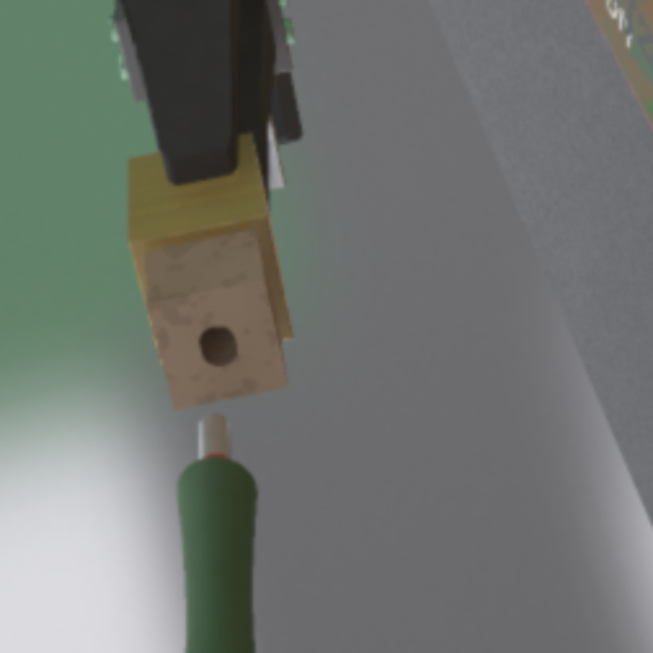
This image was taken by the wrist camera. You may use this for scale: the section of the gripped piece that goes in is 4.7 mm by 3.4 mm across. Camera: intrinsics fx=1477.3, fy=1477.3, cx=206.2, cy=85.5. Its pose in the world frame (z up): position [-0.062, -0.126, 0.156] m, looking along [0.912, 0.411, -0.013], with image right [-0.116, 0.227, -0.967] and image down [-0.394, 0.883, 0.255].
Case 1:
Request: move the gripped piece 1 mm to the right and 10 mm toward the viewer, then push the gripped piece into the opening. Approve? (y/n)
No. Swing the gripped piece's tail end 3° to the right and 3° toward the viewer, pivoting on its tip. Then make that move, and guide it straight in.
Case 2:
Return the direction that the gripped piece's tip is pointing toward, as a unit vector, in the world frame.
[0.99, -0.05, -0.12]
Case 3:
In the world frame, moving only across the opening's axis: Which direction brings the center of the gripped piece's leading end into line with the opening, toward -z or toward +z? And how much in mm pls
-z, 3 mm
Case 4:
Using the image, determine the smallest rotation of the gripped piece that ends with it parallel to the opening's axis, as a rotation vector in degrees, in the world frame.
[0, -3, 3]
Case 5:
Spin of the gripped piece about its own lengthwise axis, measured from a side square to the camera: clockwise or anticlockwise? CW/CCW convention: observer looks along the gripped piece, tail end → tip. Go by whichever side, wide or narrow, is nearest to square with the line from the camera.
Anticlockwise
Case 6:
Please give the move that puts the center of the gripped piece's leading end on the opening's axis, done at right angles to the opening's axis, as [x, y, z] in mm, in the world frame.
[-0.2, -10.0, -2.7]
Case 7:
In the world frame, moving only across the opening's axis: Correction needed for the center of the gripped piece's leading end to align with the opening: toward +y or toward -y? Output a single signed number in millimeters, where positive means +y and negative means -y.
-10
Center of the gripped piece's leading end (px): (215, 429)
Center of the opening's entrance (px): (218, 346)
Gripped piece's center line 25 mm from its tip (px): (219, 608)
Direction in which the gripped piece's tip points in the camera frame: [-0.01, -0.47, 0.88]
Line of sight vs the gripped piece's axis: 41°
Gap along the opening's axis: 1 mm
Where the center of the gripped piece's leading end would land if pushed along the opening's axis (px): (215, 425)
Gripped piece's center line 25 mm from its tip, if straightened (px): (231, 595)
